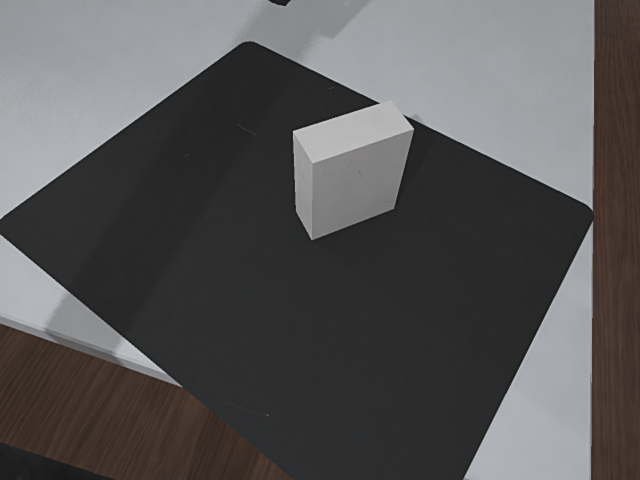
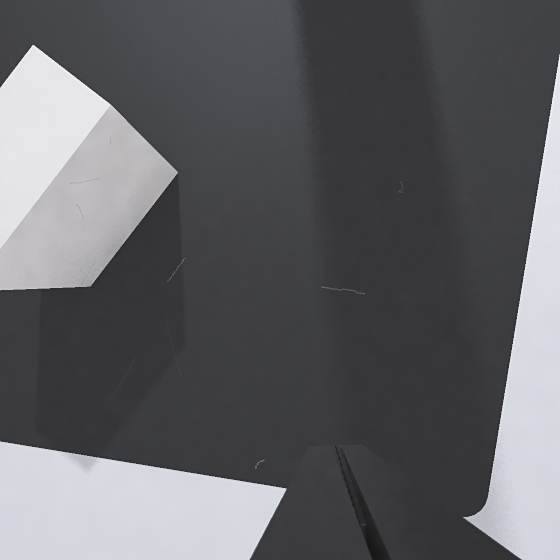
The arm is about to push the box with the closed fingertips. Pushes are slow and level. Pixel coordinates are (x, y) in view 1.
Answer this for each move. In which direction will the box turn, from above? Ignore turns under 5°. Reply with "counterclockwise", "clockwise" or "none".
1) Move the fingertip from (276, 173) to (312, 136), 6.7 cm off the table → clockwise
